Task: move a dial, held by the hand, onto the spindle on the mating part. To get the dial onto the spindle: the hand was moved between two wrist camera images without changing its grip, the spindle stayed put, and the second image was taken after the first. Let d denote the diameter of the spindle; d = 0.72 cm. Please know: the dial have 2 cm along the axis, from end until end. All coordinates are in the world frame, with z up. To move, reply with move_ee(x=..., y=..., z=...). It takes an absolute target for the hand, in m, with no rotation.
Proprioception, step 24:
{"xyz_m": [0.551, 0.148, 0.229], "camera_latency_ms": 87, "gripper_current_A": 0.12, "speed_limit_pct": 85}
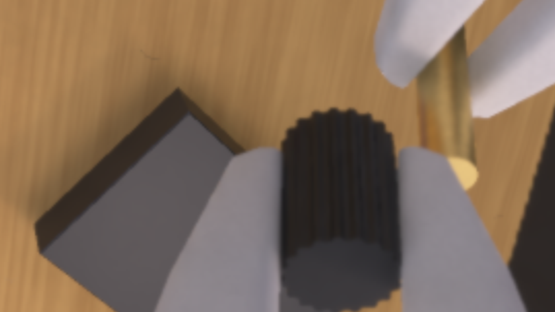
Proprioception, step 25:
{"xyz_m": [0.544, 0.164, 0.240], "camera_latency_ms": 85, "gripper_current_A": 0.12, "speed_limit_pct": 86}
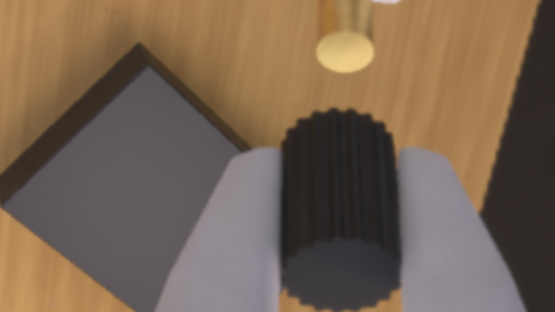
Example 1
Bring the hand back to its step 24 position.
move_ee(x=0.551, y=0.148, z=0.229)
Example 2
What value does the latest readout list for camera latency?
85 ms
